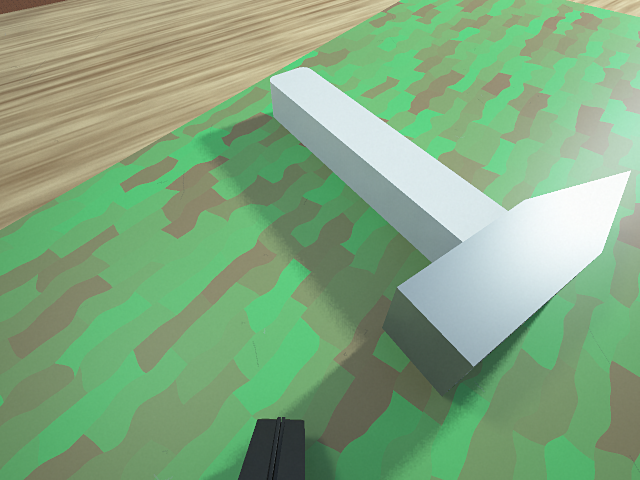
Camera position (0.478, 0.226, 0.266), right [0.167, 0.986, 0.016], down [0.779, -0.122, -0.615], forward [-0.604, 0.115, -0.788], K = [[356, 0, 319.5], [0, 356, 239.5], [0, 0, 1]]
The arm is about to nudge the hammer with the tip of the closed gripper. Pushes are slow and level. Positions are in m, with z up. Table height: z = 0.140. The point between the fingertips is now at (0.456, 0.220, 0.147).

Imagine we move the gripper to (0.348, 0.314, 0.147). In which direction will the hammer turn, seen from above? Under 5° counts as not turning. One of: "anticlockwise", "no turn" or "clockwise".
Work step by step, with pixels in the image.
The push goes from (281, 429) to (442, 164).
In the image, it goes mostly up.
The center of mass is at (495, 261). Projected to the push's height, it's at (486, 272).
The push's line passes left of the center of mass.
Pushing up, left of the center of mass, turns it clockwise.
Answer: clockwise
